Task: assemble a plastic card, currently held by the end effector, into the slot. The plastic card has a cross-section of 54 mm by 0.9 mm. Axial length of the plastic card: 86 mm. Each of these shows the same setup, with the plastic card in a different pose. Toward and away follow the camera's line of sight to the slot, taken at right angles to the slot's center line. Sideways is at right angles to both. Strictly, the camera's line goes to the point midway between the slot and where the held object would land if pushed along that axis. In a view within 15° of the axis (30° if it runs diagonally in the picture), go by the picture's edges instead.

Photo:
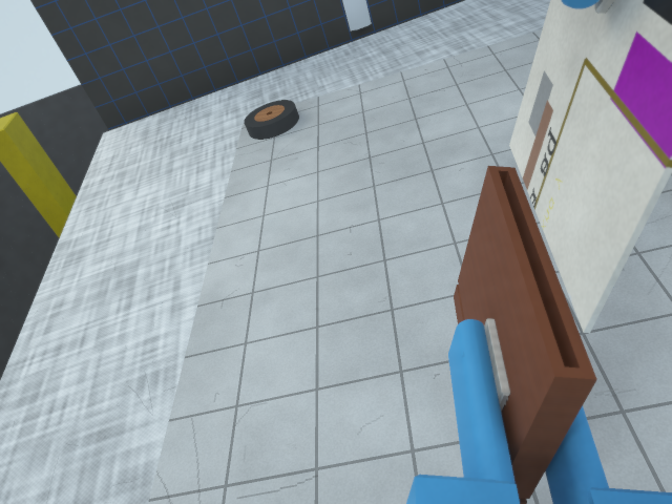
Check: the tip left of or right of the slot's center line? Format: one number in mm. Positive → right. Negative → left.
0.0
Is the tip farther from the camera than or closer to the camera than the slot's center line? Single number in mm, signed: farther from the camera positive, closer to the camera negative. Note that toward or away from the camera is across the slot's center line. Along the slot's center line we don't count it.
0.0
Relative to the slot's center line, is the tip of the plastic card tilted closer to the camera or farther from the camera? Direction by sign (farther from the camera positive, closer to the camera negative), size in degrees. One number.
0
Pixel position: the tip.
[540, 220]
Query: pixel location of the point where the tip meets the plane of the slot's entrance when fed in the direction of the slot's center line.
[530, 249]
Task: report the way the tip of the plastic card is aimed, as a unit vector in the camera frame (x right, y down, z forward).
[-0.06, 0.77, 0.64]

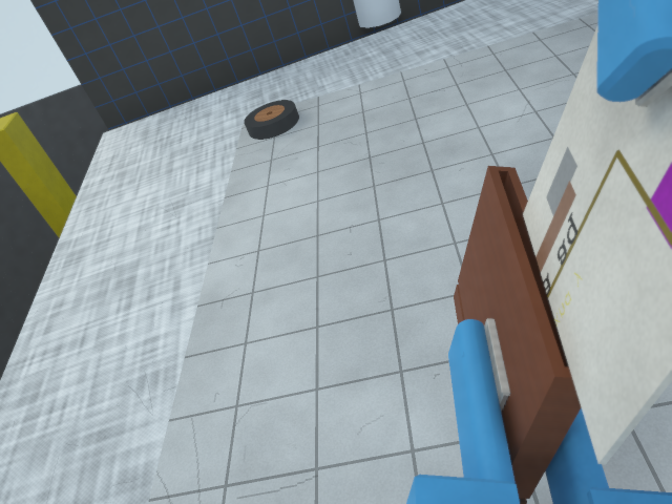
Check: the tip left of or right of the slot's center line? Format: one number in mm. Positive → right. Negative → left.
7.3
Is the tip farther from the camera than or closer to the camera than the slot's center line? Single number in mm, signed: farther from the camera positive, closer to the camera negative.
-14.7
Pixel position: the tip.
[554, 311]
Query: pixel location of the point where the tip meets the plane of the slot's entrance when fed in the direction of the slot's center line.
[553, 312]
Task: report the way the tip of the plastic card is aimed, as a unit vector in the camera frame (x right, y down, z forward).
[-0.11, 0.76, 0.64]

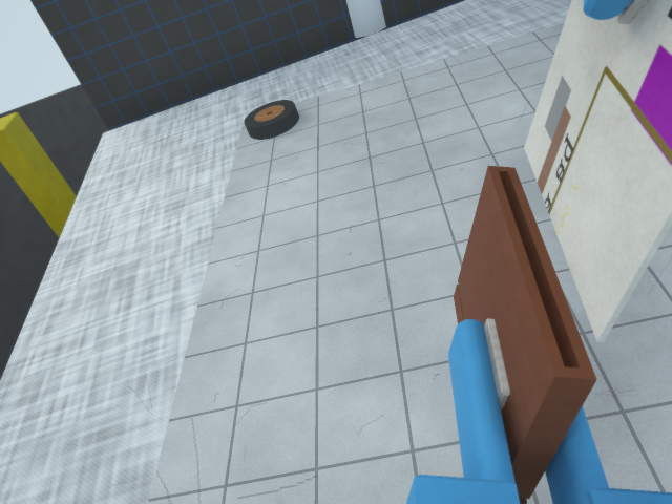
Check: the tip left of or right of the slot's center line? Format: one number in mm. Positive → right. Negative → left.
2.6
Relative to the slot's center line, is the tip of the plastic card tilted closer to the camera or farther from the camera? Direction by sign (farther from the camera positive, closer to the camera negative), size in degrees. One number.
1
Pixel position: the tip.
[555, 225]
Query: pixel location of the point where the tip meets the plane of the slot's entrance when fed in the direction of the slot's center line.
[545, 250]
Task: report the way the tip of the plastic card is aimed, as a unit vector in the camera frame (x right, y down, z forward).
[-0.06, 0.75, 0.66]

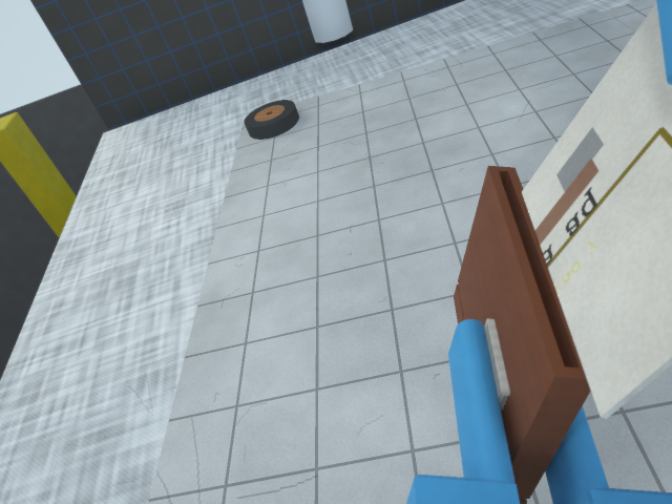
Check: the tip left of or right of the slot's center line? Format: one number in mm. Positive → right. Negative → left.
5.4
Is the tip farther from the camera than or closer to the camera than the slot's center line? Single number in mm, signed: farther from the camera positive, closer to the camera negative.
-10.5
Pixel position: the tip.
[553, 280]
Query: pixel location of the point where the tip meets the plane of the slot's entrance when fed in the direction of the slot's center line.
[548, 293]
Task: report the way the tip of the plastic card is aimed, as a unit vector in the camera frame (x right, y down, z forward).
[-0.36, 0.72, 0.60]

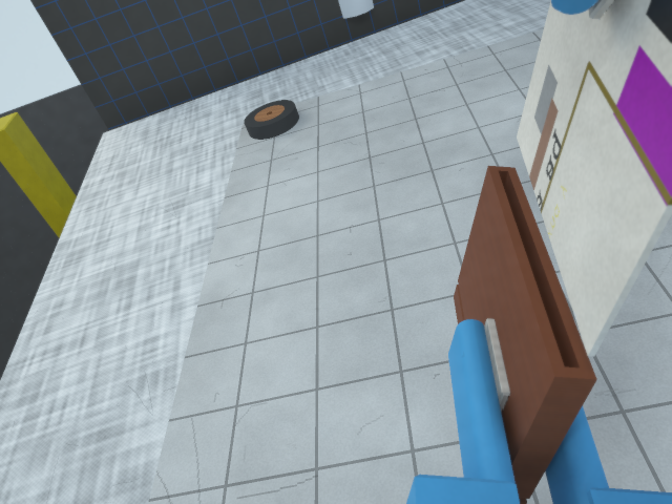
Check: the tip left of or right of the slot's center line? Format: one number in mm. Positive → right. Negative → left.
1.3
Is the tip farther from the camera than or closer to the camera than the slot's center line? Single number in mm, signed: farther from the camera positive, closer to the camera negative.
-3.3
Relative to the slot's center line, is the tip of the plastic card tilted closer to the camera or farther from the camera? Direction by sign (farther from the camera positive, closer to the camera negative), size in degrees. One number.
6
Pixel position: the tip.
[547, 225]
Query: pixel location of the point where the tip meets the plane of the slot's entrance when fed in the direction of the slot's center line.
[534, 261]
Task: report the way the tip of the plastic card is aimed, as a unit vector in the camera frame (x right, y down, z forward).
[0.01, 0.71, 0.70]
